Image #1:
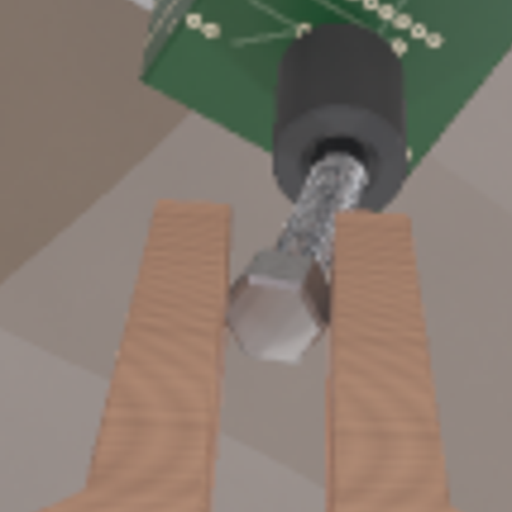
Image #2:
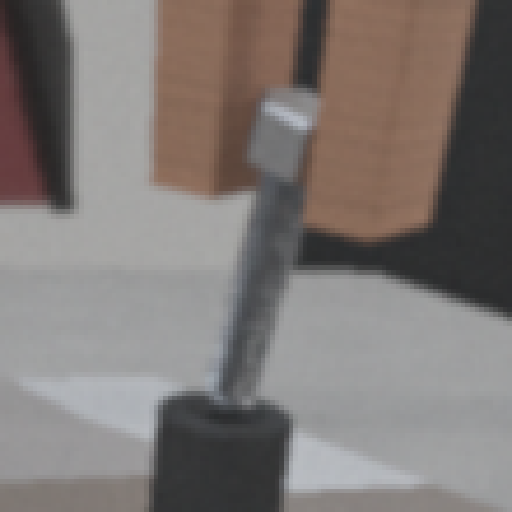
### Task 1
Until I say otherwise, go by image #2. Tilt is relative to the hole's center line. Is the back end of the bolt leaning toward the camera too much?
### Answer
Yes
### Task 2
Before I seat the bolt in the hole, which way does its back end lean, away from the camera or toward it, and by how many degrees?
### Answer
Toward the camera, by 9 degrees.
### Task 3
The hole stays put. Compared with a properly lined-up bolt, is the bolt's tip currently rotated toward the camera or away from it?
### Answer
The tip is rotated 9° away from the camera.
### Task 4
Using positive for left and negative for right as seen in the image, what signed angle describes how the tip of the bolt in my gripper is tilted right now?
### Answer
8°
